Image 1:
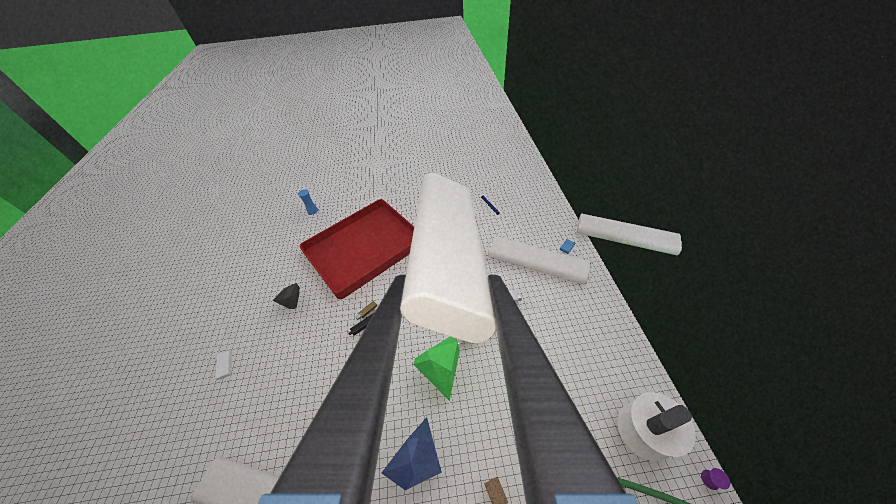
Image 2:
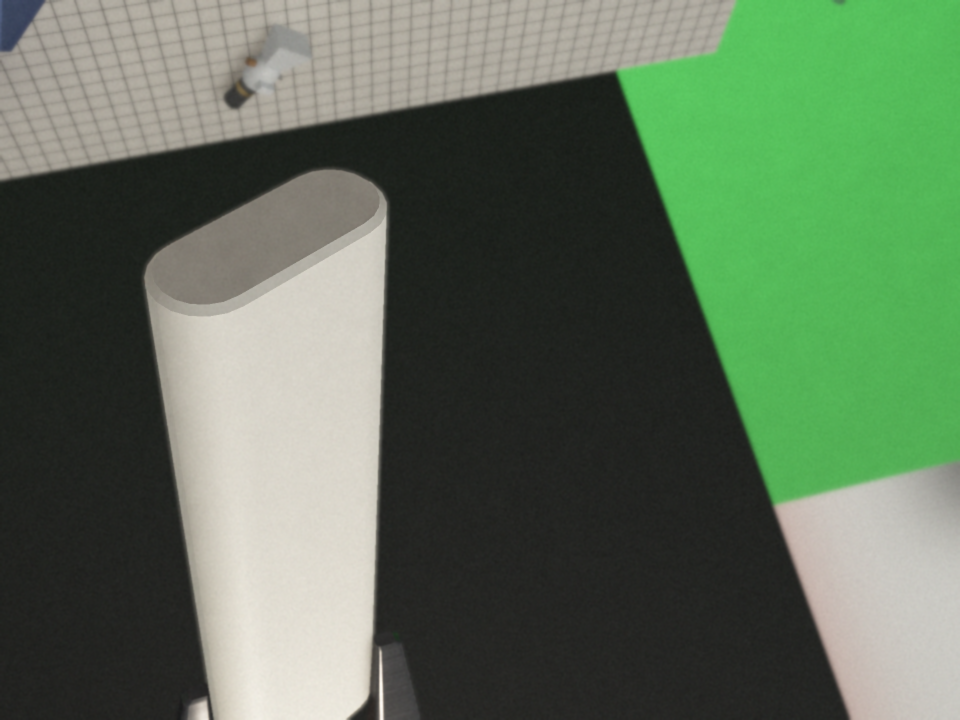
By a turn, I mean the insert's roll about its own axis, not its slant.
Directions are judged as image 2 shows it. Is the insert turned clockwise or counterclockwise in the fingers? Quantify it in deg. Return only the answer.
25 degrees counterclockwise
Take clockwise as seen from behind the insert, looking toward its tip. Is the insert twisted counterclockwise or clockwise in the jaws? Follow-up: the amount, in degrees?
25 degrees clockwise
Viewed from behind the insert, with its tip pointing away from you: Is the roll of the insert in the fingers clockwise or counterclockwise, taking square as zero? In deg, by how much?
25 degrees clockwise
